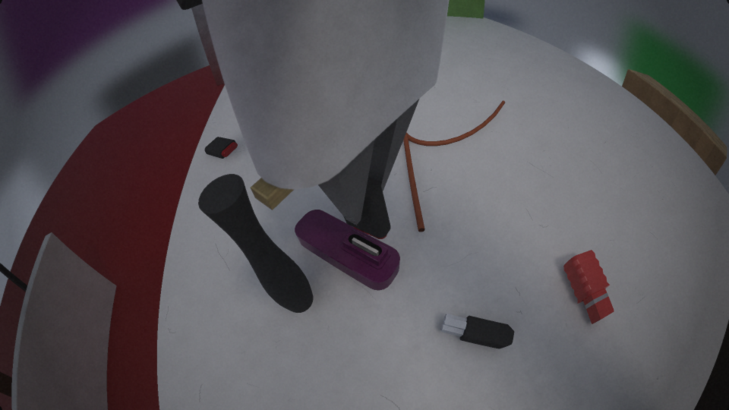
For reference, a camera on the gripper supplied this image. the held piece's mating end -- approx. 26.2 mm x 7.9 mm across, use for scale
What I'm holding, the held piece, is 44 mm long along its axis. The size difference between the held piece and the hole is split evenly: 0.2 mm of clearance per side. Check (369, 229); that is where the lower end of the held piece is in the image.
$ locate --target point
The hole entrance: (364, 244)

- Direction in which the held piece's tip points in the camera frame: [0.21, 0.64, 0.74]
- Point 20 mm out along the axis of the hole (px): (362, 228)
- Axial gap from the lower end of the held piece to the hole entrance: 12.9 mm
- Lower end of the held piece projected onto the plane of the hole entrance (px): (370, 239)
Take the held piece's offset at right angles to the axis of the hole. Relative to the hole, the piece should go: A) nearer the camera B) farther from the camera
A
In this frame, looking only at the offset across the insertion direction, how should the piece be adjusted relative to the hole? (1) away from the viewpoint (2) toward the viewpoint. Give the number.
2
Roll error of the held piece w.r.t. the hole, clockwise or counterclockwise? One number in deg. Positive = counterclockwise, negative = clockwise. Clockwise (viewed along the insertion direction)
0
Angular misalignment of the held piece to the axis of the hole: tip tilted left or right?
Right
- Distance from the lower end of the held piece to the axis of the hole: 5.7 mm
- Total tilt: 8°
